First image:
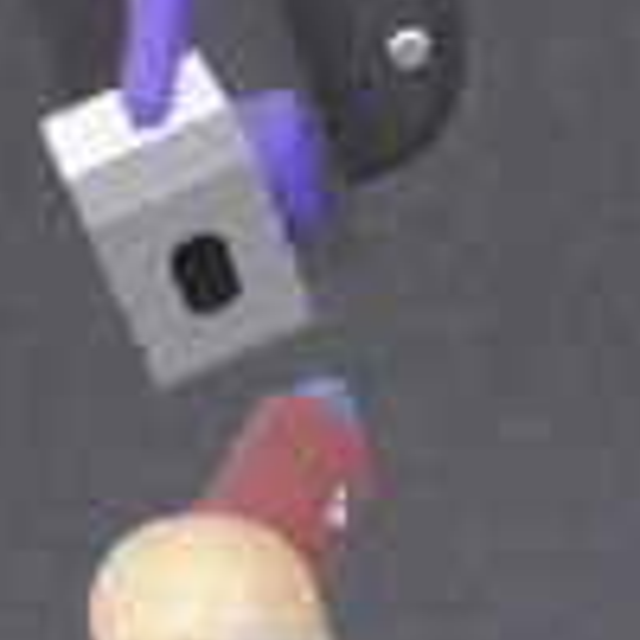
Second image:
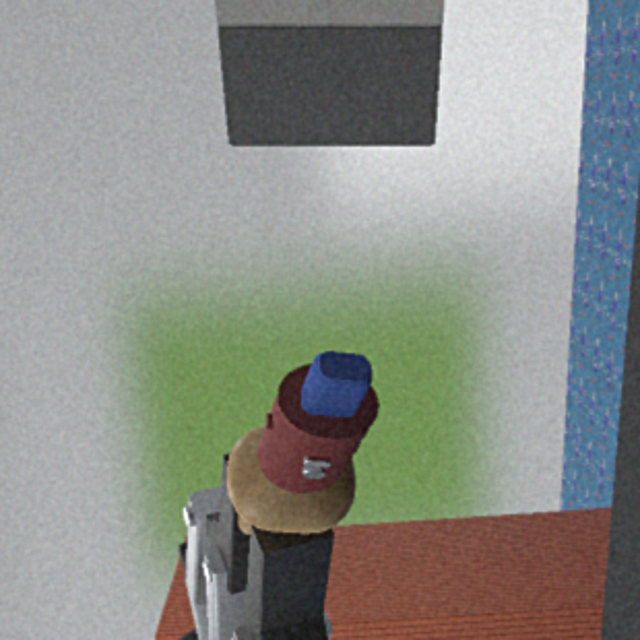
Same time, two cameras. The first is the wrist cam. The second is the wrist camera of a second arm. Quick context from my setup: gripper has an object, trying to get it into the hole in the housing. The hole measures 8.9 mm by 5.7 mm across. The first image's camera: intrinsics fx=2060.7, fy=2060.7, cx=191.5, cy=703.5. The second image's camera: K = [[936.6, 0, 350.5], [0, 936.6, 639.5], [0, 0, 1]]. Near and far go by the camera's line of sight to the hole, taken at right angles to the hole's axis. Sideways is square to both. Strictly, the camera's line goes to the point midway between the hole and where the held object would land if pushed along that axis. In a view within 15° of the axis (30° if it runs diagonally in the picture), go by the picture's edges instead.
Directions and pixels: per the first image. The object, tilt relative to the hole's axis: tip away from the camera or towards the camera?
away
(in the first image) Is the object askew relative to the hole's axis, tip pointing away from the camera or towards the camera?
away
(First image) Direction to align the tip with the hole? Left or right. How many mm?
left, 4.9 mm
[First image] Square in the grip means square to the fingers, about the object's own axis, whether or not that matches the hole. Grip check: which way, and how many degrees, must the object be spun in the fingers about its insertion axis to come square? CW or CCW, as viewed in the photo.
CW 17.0°
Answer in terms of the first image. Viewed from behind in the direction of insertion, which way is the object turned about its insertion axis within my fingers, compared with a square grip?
Anticlockwise
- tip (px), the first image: (333, 413)
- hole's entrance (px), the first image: (205, 275)
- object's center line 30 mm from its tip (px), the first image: (244, 588)
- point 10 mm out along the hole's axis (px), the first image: (230, 325)
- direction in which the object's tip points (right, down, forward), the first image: [0.29, -0.58, 0.76]
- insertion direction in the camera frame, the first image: [-0.23, -0.64, 0.73]
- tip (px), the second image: (345, 366)
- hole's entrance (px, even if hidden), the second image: (333, 113)
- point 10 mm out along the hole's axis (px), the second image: (334, 205)
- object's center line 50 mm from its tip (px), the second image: (280, 503)
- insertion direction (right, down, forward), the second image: [0.00, -0.65, -0.76]
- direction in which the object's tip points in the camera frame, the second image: [0.24, -0.21, -0.95]
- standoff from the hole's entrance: 28.2 mm
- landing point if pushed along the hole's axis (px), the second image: (343, 132)
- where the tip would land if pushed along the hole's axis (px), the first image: (255, 264)
